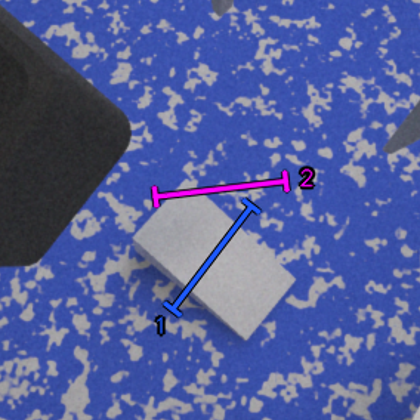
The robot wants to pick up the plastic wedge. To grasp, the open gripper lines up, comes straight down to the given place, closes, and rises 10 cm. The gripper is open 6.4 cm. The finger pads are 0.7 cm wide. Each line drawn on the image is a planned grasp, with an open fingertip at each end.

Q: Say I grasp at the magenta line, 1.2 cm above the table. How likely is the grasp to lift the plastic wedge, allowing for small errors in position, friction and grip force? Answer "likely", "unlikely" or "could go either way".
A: unlikely
